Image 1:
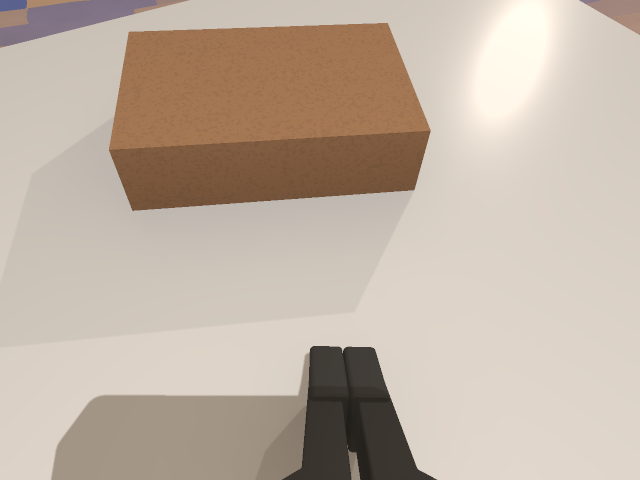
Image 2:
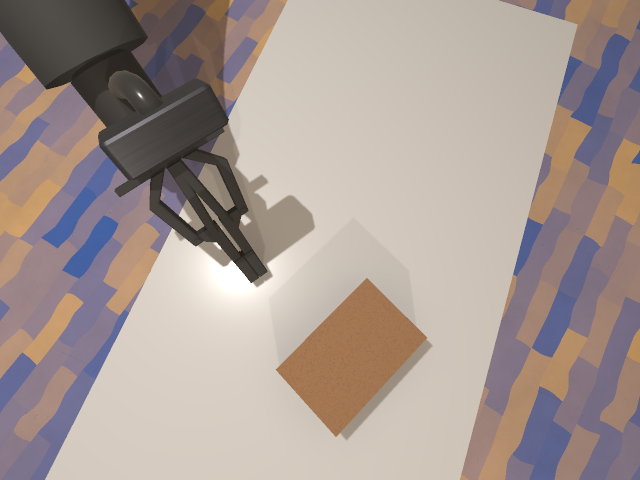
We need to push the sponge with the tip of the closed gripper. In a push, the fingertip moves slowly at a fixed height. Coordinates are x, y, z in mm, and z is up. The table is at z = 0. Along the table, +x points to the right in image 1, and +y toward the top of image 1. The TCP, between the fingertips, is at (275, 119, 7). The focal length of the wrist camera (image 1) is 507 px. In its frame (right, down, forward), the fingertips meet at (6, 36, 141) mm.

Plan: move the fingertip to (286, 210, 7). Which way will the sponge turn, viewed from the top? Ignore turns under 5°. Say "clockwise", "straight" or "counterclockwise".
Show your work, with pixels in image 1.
The push goes from (341, 370) to (365, 147).
In image 1, it goes mostly up.
The center of mass is at (269, 109). Projected to the push's height, it's at (270, 125).
The push's line passes right of the center of mass.
Pushing up, right of the center of mass, turns it counterclockwise.
Answer: counterclockwise

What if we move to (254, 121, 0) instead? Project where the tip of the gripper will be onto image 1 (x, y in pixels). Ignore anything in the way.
(268, 371)
